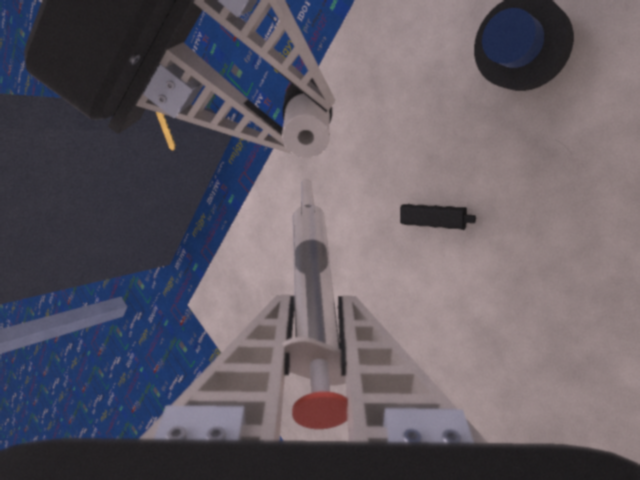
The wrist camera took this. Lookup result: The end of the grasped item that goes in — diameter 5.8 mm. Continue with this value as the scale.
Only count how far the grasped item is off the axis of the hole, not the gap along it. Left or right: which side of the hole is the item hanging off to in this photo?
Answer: right
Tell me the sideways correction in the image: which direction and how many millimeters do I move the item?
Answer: Left, 1.2 mm
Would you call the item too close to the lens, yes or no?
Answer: No
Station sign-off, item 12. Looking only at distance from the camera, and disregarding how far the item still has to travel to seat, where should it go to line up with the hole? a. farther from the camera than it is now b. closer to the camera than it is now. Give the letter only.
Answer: b
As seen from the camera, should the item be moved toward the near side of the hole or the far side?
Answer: near
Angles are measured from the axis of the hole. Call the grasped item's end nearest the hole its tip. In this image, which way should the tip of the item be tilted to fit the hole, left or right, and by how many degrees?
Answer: Right, 4 degrees
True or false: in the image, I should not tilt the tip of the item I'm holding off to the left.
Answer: True
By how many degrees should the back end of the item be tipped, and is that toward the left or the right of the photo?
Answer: 4°, toward the left.
